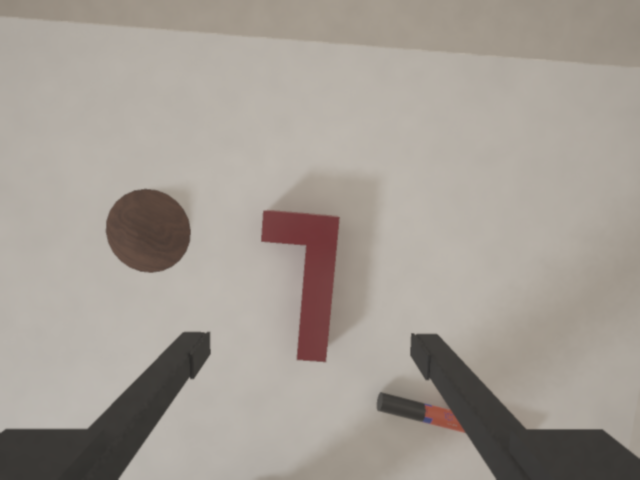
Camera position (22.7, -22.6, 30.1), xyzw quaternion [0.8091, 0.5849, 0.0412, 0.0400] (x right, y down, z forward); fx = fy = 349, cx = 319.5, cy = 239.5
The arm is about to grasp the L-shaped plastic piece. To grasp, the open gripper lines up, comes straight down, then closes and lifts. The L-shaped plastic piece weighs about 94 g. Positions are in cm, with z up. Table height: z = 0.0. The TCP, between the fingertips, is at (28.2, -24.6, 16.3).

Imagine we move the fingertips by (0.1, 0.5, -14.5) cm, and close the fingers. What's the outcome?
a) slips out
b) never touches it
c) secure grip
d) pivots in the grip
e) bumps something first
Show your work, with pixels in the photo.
Open fingertips: (268, 270) and (367, 271)
Their height above the table: 1.9 cm
Way in: clear.
The fingers overlap it by 0.8 cm from their tips.
Width at the pads: 2.4 cm
Once gripped, the pads press on it head-on.
Weight: about 94 g
Center of mass: (310, 272), 0.8 cm horizontally from the middle of where it's gripped
The pads can hold that.
Answer: c

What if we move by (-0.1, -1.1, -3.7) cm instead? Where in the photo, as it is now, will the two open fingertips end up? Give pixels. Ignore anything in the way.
(210, 318) and (369, 319)

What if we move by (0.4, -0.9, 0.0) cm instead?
(193, 358) and (392, 359)

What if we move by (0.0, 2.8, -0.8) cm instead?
(277, 315) and (465, 316)

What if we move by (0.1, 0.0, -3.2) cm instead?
(229, 318) and (393, 319)
